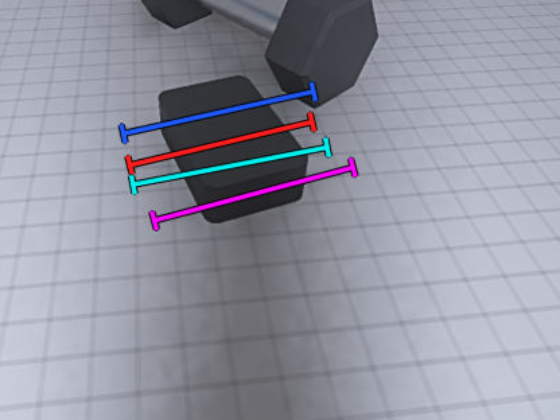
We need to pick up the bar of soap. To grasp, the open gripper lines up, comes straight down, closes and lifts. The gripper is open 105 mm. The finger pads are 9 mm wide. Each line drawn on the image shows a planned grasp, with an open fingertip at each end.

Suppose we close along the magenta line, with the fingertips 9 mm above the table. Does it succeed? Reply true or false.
true
